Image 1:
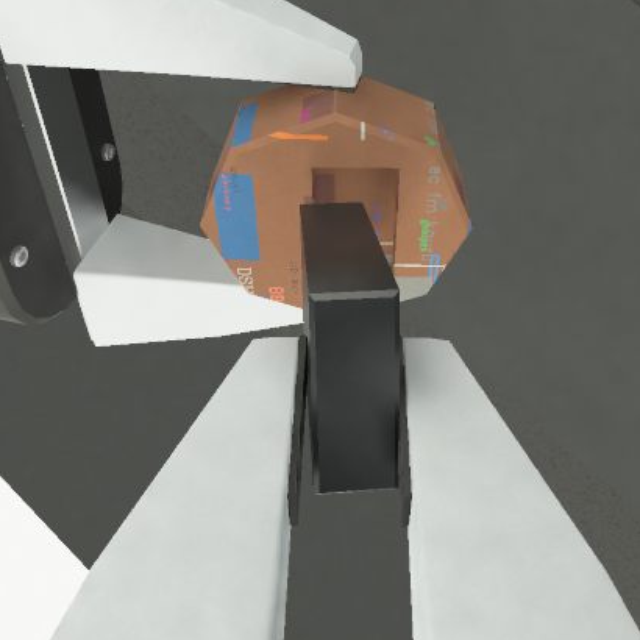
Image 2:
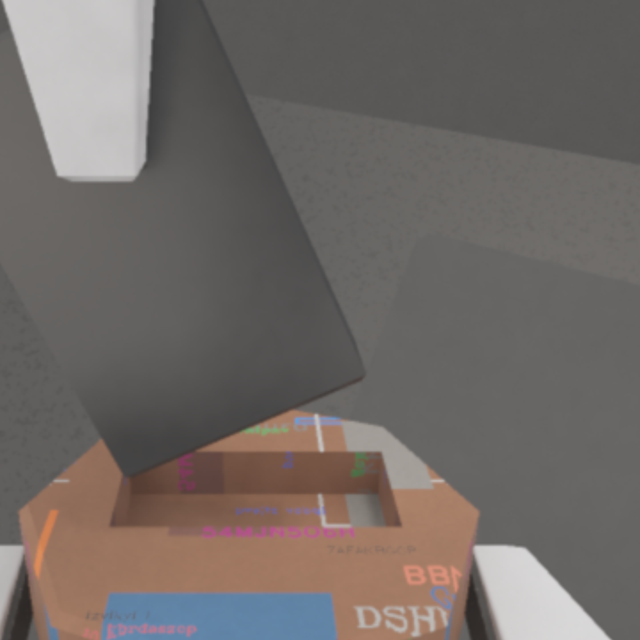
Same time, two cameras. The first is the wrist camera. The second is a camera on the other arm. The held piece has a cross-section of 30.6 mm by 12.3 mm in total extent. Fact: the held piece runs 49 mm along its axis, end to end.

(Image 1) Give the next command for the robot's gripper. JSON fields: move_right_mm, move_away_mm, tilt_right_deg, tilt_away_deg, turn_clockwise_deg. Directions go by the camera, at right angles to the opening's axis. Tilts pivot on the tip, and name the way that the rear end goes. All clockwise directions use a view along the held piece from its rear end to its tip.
{"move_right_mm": 4.6, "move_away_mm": 1.1, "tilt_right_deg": -5, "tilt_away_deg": 25, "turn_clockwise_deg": 0}
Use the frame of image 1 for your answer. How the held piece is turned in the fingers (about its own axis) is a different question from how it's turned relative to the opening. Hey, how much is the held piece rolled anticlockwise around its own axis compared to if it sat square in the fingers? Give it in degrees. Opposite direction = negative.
1
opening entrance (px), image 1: (355, 233)
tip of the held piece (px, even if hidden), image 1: (332, 275)
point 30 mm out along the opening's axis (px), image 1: (354, 343)
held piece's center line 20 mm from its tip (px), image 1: (340, 314)
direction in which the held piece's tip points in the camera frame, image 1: [-0.10, -0.21, 0.97]
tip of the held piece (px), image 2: (246, 412)
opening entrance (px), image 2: (255, 486)
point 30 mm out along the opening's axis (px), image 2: (256, 271)
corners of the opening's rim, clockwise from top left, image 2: (128, 451), (381, 451), (402, 526), (109, 526)
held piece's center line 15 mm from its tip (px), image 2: (190, 303)
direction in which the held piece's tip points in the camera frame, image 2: [0.43, 0.85, 0.30]
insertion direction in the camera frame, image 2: [0.00, 0.90, 0.43]
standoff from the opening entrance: 13.7 mm
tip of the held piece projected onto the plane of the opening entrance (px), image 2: (246, 506)
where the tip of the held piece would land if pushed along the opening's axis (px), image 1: (334, 229)
